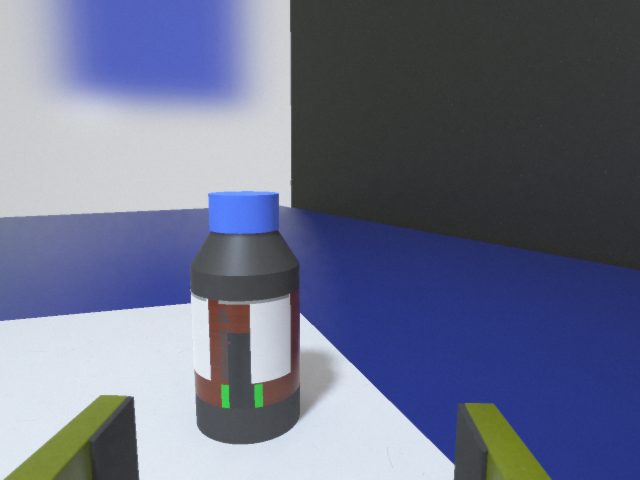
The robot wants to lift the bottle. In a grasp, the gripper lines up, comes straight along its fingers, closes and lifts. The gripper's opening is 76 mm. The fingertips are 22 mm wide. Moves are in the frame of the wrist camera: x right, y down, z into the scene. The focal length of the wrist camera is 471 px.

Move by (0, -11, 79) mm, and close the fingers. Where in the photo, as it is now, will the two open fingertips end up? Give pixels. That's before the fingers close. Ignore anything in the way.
(213, 330) and (399, 333)

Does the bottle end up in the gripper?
No.

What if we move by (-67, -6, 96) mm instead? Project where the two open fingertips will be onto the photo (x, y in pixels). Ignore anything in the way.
(71, 333) and (240, 336)

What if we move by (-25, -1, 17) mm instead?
(71, 410) and (346, 416)

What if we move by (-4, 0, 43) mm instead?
(173, 384) and (404, 389)
